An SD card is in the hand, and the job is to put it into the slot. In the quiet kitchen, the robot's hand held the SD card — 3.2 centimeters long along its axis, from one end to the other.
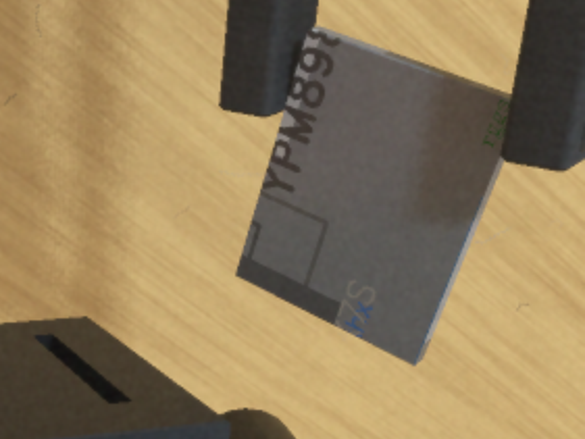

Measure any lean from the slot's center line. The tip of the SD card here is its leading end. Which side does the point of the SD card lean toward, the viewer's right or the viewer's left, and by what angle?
The viewer's left, 11°

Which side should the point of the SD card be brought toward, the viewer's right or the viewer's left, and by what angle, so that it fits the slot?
The viewer's right, 11°

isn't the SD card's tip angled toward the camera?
no

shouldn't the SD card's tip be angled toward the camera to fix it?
yes

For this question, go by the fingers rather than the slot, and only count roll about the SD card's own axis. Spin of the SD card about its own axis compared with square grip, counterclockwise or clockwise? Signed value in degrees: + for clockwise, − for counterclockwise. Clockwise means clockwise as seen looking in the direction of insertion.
0

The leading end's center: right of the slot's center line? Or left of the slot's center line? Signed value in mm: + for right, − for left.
27.6

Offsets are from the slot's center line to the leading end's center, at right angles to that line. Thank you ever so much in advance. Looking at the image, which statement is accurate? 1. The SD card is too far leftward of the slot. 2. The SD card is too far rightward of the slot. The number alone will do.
2

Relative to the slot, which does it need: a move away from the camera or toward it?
toward

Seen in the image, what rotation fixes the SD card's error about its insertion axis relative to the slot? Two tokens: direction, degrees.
clockwise 32

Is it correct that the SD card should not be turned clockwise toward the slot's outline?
No

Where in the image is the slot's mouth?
(78, 366)

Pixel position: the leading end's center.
(324, 316)

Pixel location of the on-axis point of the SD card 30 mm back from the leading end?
(407, 80)

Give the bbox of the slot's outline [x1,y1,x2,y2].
[32, 334, 133, 404]

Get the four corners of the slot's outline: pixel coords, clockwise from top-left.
(32, 335), (52, 334), (133, 401), (109, 404)

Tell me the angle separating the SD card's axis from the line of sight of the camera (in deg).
62°

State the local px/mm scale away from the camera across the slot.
3.0

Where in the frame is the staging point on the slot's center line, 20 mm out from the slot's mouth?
(84, 192)

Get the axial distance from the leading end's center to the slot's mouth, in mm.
3.5 mm

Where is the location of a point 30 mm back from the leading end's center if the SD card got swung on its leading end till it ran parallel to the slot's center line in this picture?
(348, 61)

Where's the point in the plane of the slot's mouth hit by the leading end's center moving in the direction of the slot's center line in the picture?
(322, 344)
